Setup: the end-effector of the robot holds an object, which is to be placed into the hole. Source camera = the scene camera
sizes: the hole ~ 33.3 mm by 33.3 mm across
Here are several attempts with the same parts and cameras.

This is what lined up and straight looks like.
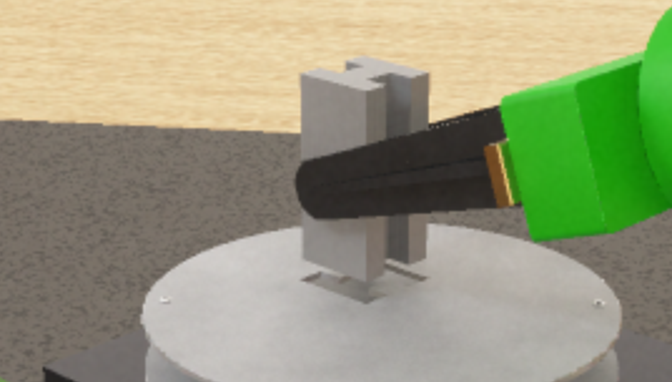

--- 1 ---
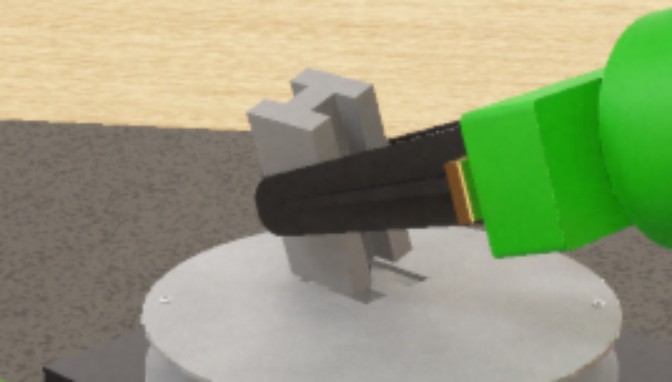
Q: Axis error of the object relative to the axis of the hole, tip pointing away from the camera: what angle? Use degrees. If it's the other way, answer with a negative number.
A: 13
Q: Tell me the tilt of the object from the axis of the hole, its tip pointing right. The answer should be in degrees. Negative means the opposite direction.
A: 12
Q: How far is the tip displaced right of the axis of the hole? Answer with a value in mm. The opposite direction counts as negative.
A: -4.5
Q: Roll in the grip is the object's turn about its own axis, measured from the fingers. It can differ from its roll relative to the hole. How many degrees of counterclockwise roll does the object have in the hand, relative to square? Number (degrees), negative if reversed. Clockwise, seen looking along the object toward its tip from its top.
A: 0
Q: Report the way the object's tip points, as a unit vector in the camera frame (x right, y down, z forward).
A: [0.23, 0.78, 0.59]

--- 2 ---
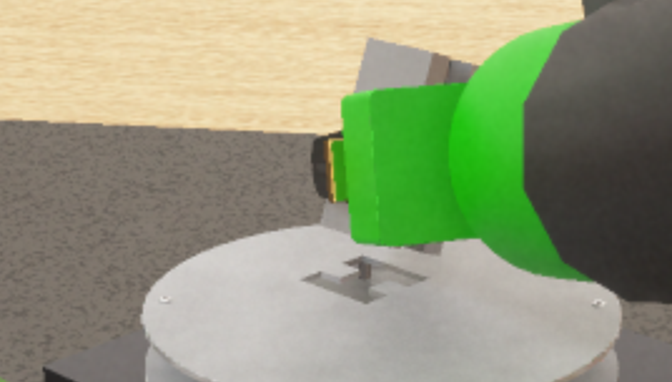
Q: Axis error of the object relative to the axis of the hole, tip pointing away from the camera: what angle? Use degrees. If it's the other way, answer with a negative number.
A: -17
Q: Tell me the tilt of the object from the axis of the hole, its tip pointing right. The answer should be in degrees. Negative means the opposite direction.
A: -14
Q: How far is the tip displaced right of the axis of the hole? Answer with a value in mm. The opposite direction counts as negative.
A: 5.5
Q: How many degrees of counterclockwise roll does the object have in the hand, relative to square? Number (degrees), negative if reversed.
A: 29
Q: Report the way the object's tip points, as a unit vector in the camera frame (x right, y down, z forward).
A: [-0.25, 0.96, 0.15]

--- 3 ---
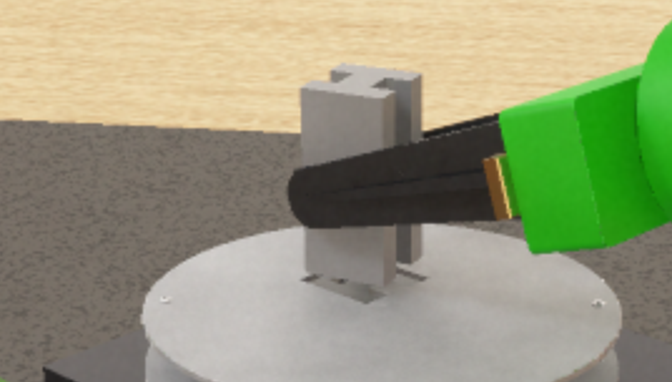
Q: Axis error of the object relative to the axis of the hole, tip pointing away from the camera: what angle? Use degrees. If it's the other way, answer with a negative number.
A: 1
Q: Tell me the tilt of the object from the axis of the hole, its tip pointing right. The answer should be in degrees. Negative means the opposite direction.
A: 1
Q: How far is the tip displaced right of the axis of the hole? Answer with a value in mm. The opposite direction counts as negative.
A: 0.0
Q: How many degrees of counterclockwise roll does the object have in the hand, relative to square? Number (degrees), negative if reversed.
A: 17
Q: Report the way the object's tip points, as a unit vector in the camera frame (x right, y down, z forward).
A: [0.03, 0.90, 0.44]

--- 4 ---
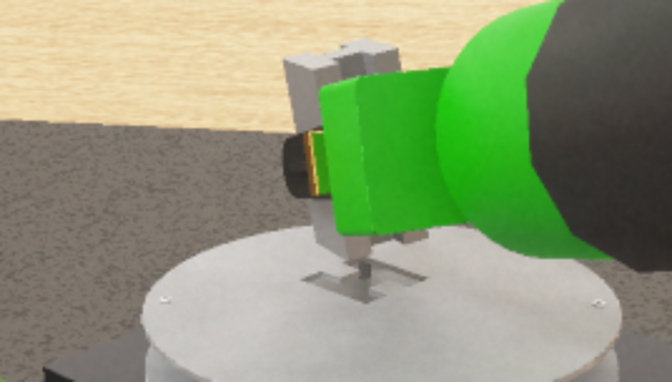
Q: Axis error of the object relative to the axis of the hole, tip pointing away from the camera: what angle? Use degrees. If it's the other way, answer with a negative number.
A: -4
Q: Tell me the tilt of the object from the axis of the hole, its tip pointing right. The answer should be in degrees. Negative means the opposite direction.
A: 10
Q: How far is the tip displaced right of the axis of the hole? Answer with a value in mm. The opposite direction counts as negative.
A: 2.6
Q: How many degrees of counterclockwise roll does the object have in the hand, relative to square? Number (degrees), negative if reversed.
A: 0
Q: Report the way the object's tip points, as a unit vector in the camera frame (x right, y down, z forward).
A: [0.18, 0.92, 0.35]
